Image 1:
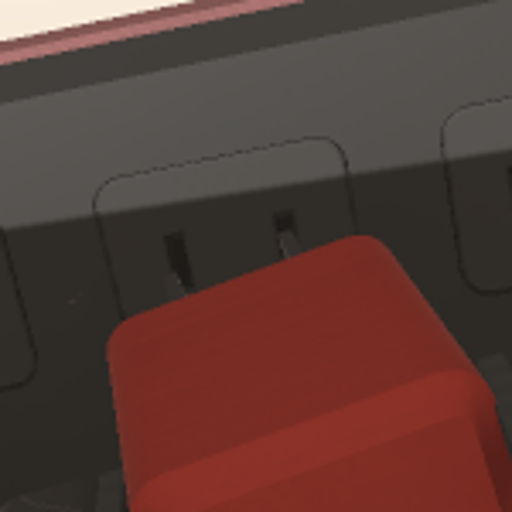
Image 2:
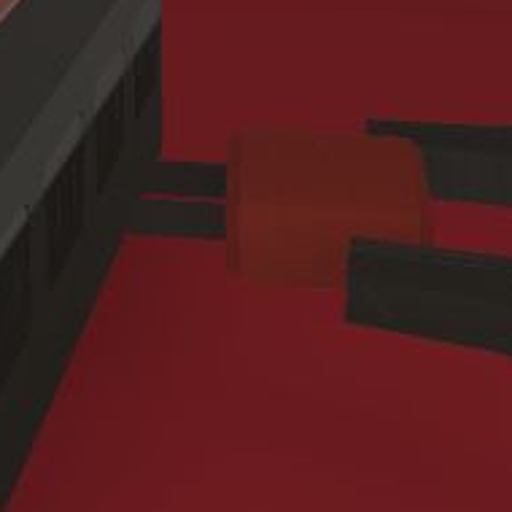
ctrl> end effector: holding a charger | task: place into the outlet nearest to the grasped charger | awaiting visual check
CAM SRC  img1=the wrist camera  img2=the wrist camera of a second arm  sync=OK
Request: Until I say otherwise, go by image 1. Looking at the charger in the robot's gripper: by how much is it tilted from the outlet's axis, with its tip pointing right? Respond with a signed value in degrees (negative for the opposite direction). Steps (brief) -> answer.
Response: Tip at [235, 277]
30 mm back along its center line: [288, 407]
If it were straight, that would be at [255, 415]
The difference has a component of 33.6 px right
At about 11.8 px/mm, that's 33.6 / 11.8 = 2.8 mm
Its tail end leans asin(2.8 / 30) = 5° that way, so its tip points left
So: -5
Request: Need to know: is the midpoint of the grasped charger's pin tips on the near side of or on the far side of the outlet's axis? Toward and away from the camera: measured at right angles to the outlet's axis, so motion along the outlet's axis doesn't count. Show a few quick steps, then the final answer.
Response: Image 1: tip at [235, 277], outlet at [233, 252]
Image 2: tip at [131, 195], outlet at [65, 198]
Let g be the gap along the axis, d the offset away from image 1's camera, and s the offset to the right in image 1
s ≈ -0.1 mm
In image 1 it looks 2.7 mm out along the axis: 0.38 g + 0.93 d = 2.7
In image 2 it looks 11.5 mm out along the axis: 0.98 g + 0.08 d + 0.2 s = 11.5
Solving: g = 11.9 mm, d = -2.0 mm
So: Near side
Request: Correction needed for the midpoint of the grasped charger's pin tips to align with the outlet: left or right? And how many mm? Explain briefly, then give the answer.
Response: Tip at [235, 277], outlet at [233, 252]
Gap along the axis ≈ 12.0 mm
Pushed straight in, it lands at [230, 236]
Its miss has a component of 1.2 px left
Scale that way ≈ 8.76 px/mm
Offset = 1.2 / 8.76 = 0.1 mm
So: Right, 0.1 mm
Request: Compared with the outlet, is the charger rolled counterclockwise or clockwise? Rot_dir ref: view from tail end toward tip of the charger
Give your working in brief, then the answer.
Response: Across its tip, its midline runs from [173, 301] to [298, 254]
Matched to the outlet, that would run from [170, 293] to [301, 262]
So it's rolled about 8° counterclockwise
So: Counterclockwise
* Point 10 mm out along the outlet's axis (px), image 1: [238, 287]
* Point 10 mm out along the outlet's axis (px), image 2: [120, 204]
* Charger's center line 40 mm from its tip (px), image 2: [367, 210]
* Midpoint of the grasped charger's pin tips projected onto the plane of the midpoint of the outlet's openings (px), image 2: [65, 187]
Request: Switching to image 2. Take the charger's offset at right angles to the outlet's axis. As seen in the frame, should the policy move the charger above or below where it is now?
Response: Below
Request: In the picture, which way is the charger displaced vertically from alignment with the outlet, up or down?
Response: Up
